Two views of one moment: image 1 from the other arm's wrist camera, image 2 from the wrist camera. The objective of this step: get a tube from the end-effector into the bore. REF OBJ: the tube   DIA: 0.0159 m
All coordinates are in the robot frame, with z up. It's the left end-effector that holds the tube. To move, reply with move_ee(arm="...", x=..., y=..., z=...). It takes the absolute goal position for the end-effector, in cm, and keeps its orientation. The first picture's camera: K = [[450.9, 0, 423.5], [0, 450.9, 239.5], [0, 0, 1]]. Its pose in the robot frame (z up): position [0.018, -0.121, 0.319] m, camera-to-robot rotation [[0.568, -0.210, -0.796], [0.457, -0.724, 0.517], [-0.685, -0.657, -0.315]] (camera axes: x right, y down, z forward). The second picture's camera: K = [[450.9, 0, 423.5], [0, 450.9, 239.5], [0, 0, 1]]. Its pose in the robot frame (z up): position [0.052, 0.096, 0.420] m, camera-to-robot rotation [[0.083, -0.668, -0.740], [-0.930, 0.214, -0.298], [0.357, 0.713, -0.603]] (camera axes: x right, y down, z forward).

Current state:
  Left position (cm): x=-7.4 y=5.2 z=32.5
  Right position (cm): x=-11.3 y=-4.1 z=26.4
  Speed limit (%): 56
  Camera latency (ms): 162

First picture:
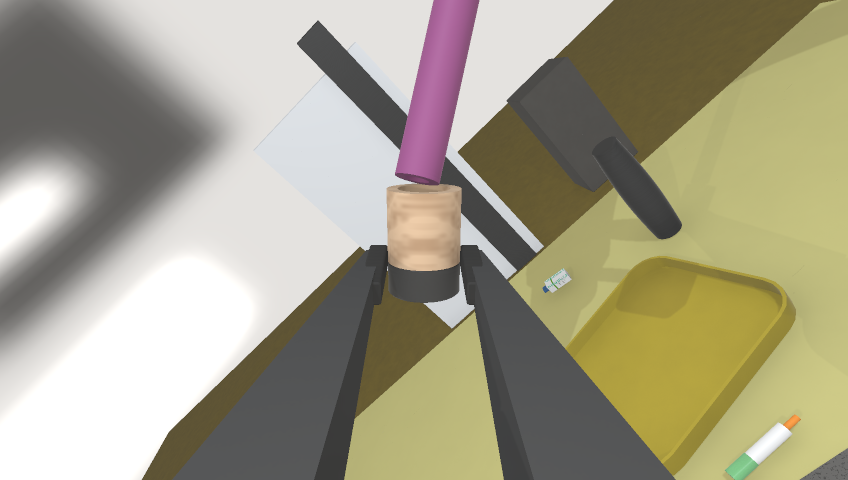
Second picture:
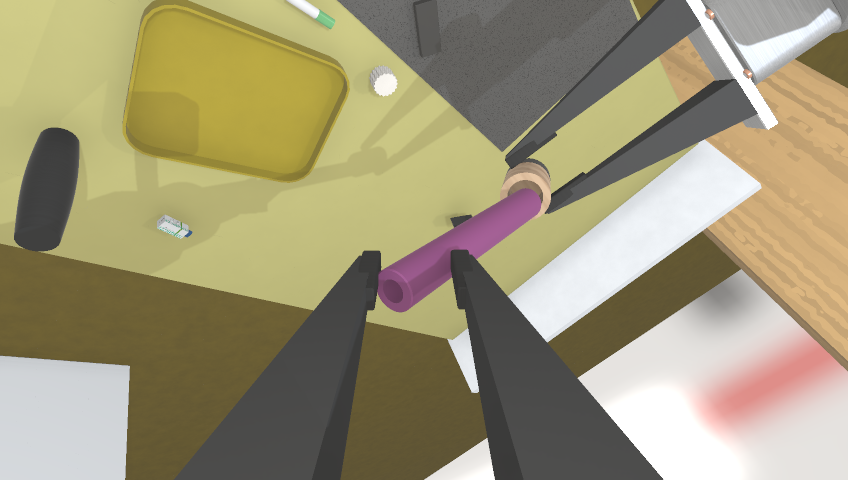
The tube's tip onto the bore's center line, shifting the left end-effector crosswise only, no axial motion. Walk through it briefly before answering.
Now at x=-7.4 y=5.2 z=32.5
Move by x=0.2 y=0.1 z=-0.2
x: -7.4 + 0.2 = -7.2
y: 5.2 + 0.1 = 5.3
z: 32.5 - 0.2 = 32.3
Answer: move_ee(arm="left", x=-7.2, y=5.3, z=32.3)
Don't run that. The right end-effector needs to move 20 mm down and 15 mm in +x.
move_ee(arm="right", x=-9.8, y=-4.1, z=24.4)
